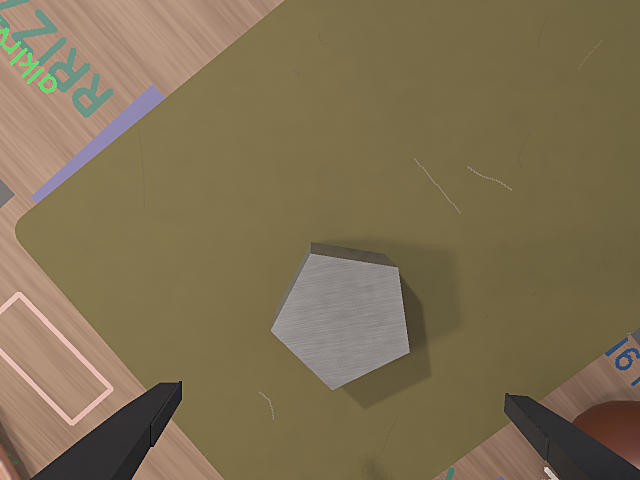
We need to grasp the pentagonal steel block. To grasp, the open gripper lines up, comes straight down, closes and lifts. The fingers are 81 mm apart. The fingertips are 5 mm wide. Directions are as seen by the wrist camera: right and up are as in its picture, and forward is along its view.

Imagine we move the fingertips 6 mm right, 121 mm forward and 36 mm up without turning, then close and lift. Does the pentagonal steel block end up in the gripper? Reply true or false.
false

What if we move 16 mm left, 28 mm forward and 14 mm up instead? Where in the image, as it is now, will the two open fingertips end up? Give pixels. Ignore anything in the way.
(153, 317) and (418, 327)

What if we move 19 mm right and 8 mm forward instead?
(262, 382) and (566, 393)

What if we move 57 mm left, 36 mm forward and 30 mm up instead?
(34, 264) and (287, 275)

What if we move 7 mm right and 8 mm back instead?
(204, 400) and (548, 413)

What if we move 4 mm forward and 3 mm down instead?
(185, 397) and (499, 408)

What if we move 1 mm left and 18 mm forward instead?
(196, 372) and (479, 382)

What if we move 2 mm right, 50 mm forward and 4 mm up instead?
(225, 336) and (457, 344)

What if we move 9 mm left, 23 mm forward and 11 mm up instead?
(173, 330) and (447, 340)
